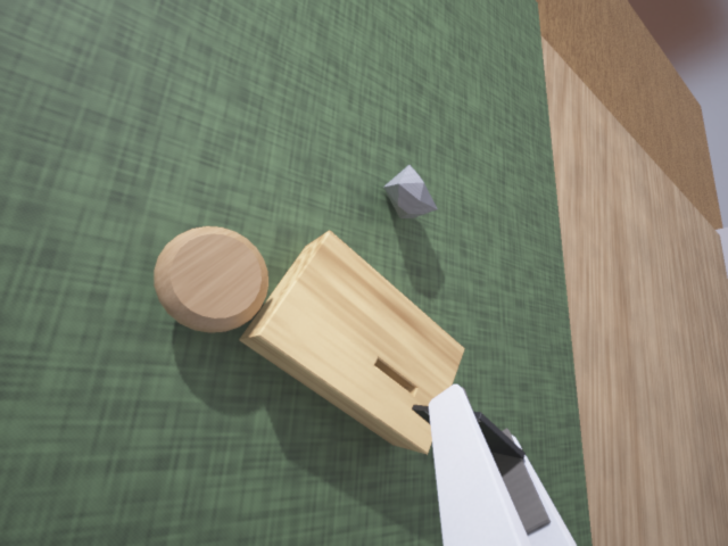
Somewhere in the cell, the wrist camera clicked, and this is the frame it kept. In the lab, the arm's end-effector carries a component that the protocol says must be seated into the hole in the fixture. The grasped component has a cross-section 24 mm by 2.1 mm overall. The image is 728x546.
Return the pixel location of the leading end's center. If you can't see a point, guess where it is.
[432, 424]
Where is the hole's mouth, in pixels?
[396, 377]
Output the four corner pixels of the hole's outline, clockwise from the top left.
[378, 358], [416, 388], [414, 395], [374, 365]
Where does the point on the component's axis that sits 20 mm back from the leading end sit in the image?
[473, 431]
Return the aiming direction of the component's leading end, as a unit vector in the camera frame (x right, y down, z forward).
[-0.54, 0.21, 0.81]
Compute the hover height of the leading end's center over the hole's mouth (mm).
25.2
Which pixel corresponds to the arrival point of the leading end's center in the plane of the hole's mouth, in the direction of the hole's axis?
[392, 417]
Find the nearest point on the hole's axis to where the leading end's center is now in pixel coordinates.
[435, 378]
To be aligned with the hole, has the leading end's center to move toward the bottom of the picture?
no
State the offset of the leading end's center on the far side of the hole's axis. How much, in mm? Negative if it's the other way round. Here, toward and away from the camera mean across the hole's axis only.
-0.7
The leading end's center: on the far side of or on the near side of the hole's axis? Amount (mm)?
0.7 mm to the near side
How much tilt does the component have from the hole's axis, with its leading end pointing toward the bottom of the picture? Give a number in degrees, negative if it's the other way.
0
